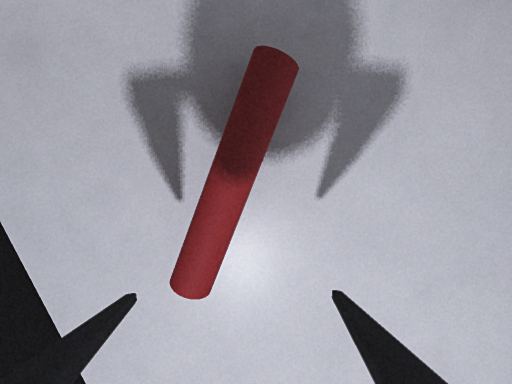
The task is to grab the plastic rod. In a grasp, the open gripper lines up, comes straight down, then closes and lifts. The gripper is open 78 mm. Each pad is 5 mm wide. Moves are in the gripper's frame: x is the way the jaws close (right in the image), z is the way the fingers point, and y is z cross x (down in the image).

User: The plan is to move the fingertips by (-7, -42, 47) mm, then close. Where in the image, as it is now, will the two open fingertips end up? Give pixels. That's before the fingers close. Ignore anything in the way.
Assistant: (160, 181) and (295, 178)

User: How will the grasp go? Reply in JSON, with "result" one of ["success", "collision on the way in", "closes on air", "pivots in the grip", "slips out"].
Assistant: {"result": "success"}

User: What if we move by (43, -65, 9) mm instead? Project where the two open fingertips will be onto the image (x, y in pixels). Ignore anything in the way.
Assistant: (241, 131) and (440, 127)

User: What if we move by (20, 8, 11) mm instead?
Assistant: (196, 297) and (367, 294)
